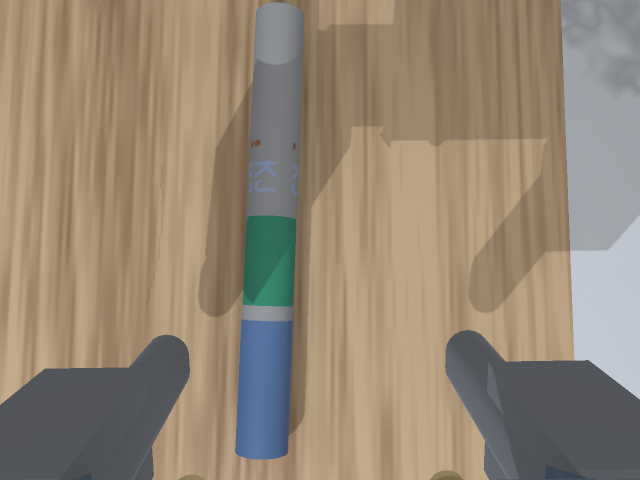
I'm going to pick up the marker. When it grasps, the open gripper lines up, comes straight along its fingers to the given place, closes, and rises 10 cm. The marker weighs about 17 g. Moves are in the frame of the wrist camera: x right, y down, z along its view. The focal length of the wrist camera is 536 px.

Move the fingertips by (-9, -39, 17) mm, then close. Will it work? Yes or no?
Yes
